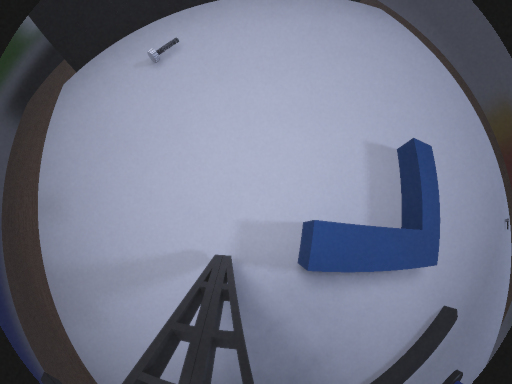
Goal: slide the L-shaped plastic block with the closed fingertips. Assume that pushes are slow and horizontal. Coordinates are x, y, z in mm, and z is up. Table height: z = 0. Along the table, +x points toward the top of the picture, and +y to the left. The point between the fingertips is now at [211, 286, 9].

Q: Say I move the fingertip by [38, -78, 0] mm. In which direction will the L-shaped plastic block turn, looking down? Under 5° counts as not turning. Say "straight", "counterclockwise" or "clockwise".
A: clockwise
